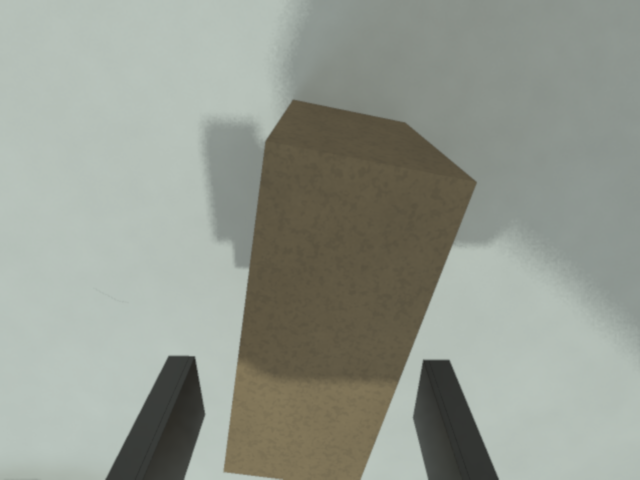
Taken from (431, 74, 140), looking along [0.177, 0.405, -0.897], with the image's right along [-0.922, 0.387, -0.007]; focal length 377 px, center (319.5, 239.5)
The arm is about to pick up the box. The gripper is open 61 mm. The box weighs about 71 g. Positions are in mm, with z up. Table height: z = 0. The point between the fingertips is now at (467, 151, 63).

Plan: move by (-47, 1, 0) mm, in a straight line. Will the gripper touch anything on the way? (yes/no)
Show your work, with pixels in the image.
Path of the gripper's tip: (309, 387) to (475, 340)
Height above the table: 63 mm to 63 mm
After 10 mm, a finger hits the box at (230, 426).
Answer: yes

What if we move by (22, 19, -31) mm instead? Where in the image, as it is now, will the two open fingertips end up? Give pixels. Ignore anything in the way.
(199, 370) and (357, 372)

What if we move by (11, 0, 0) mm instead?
(168, 396) and (381, 399)
